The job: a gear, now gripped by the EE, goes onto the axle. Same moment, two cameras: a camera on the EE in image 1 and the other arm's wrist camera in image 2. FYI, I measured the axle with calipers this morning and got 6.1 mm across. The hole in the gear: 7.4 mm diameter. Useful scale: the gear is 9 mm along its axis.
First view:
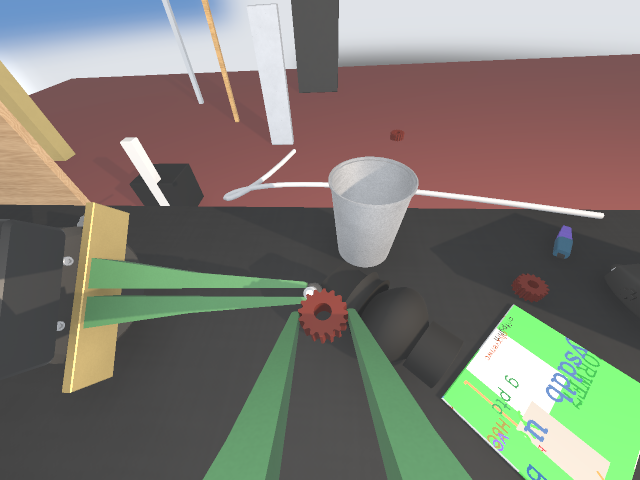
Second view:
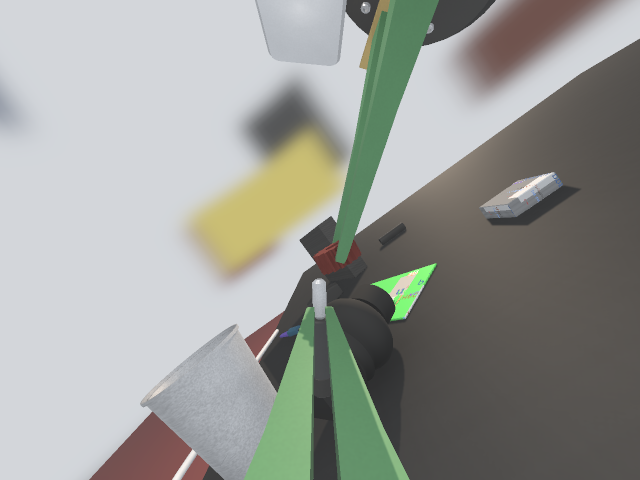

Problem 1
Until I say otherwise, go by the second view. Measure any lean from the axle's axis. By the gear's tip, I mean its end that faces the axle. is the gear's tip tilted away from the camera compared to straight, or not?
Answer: yes

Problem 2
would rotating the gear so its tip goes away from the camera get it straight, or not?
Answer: no

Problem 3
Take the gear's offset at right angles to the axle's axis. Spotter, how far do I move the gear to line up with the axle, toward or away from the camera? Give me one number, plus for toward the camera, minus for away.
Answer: +7.2 mm
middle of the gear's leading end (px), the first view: (324, 319)
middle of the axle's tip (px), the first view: (309, 293)
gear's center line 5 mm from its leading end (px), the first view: (323, 315)
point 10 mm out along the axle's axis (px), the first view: (308, 294)
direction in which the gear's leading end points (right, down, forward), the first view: [0.09, 0.58, 0.81]
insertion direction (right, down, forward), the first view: [0.04, 0.14, 0.99]
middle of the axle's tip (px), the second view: (318, 279)
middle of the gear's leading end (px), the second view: (341, 263)
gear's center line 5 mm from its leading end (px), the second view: (336, 254)
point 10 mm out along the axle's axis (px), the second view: (318, 256)
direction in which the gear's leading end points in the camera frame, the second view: [0.49, 0.87, 0.09]
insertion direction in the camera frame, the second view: [0.03, 1.00, 0.05]
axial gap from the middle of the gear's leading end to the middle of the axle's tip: 5.8 mm
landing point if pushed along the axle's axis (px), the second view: (342, 275)
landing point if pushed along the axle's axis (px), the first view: (324, 317)

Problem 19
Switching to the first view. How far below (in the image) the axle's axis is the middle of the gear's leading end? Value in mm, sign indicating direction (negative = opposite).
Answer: 10.8

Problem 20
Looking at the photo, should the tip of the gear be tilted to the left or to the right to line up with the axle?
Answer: To the left.

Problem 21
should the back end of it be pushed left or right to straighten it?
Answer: right
